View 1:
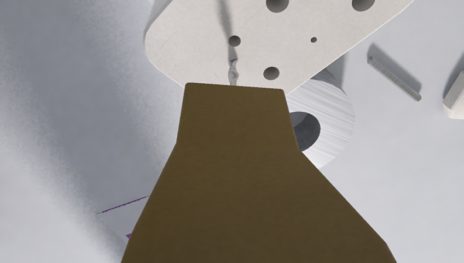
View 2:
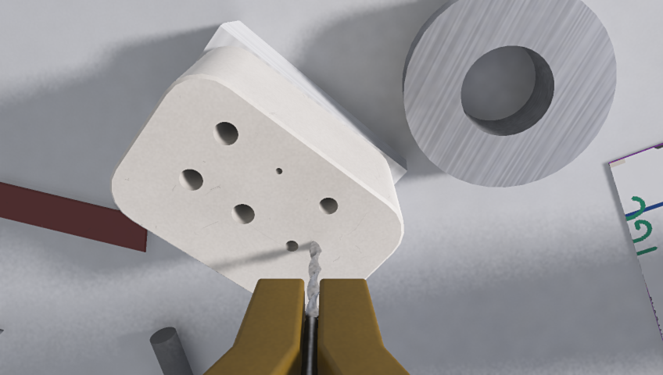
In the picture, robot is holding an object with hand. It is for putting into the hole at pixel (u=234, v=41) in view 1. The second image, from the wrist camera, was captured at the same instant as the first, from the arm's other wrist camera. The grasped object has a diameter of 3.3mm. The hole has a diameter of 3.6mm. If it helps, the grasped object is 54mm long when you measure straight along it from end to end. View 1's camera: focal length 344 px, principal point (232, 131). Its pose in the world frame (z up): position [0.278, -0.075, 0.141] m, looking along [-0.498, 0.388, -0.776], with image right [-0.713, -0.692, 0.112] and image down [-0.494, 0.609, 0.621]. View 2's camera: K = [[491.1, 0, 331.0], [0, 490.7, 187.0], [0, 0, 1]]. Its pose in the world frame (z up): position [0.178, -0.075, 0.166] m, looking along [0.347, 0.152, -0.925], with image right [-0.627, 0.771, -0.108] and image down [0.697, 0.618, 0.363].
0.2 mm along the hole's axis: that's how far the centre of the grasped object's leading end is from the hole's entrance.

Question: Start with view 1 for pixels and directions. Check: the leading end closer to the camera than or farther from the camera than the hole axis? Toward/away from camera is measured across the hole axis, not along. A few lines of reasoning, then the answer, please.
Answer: View 1: leading end at (233, 61), hole at (234, 41)
View 2: leading end at (316, 245), hole at (291, 246)
Let g be the gap along the axis, d the offset away from view 1's camera, and s the offset to the right in view 1
s ≈ -0.6 mm
In view 1 it looks 5.8 mm out along the axis: 0.5 g + 0.87 d + 0.01 s = 5.8
In view 2 it looks -1.0 mm out along the axis: 0.55 g - 0.23 d - 0.8 s = -1.0
Solving: g = 0.1 mm, d = 6.6 mm
So: Farther

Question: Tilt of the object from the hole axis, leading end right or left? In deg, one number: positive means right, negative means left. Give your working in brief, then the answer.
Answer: Leading end at (233, 61)
10 mm back along its center line: (233, 81)
If it were straight, that would be at (233, 81)
The difference has a component of 0.0 px right
At about 3.64 px/mm, that's 0.0 / 3.64 = 0.0 mm
Its rear end leans asin(0.0 / 10) = 0° that way
So: 0

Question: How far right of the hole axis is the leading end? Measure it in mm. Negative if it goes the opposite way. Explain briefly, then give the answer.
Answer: Leading end at (233, 61), hole at (234, 41)
Gap along the axis ≈ 0.2 mm
Pushed straight in, it lands at (233, 61)
Its miss has a component of 2.0 px left
Scale that way ≈ 3.46 px/mm
Offset = 2.0 / 3.46 = 0.6 mm
So: -0.6
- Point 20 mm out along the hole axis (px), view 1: (236, 83)
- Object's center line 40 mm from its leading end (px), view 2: (310, 357)
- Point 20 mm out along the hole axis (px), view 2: (285, 293)
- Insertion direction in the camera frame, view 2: [0.00, -0.45, 0.90]
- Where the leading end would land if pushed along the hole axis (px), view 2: (316, 245)

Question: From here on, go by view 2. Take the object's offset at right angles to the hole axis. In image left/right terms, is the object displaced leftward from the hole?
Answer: No

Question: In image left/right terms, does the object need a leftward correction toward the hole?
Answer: Yes
